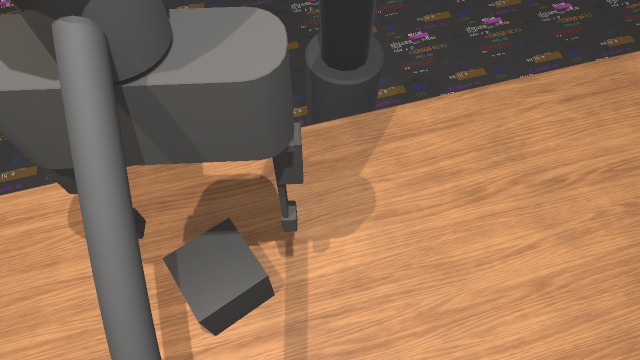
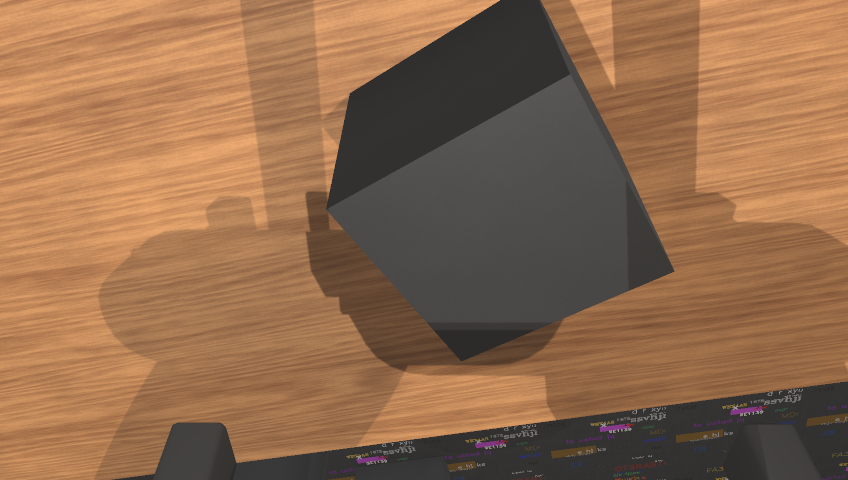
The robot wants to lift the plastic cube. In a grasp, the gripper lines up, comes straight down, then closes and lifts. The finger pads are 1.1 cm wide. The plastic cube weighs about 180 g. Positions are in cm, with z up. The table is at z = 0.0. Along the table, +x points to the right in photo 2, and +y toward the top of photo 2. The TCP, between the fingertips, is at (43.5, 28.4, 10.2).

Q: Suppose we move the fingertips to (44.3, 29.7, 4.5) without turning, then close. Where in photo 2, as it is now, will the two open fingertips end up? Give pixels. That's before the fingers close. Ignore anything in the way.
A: (306, 213) and (689, 214)

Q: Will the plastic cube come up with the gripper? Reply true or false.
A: true

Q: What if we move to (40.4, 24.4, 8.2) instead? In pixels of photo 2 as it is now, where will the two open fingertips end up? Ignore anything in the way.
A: (152, 469) and (527, 470)
